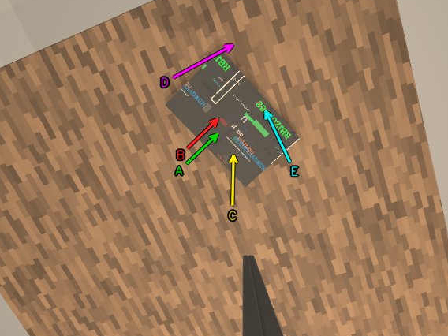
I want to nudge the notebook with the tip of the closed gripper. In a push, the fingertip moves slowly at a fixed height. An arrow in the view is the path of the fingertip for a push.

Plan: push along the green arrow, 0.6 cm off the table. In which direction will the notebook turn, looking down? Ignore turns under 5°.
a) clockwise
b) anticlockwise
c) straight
c
